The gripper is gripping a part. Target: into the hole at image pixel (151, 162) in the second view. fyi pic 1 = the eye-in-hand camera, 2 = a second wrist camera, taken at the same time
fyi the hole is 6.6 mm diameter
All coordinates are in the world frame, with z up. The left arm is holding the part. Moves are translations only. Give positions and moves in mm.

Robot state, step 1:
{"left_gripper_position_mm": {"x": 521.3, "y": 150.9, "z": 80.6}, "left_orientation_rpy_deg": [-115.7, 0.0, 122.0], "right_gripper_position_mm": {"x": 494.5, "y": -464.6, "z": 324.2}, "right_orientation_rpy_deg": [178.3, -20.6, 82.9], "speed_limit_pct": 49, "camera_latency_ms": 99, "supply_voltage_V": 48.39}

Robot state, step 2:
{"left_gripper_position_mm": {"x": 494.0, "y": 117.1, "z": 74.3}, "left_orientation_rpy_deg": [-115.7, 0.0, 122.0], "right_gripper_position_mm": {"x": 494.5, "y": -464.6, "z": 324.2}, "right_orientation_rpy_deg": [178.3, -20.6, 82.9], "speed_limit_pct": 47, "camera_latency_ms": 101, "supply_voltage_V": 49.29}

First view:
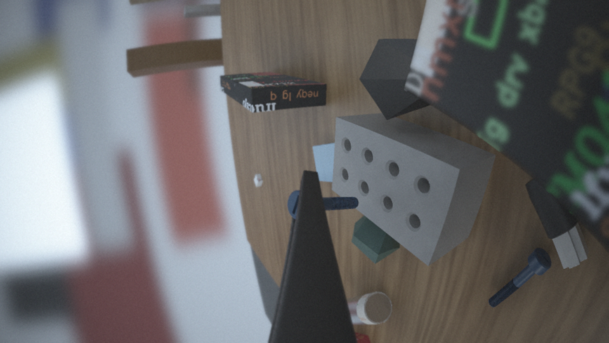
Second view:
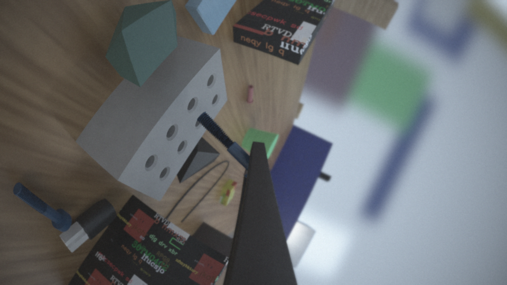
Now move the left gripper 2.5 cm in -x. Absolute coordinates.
{"x": 469.0, "y": 117.1, "z": 74.3}
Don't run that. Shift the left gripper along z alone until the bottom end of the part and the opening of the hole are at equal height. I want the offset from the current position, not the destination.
{"x": 0.0, "y": 0.0, "z": -9.4}
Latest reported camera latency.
101 ms
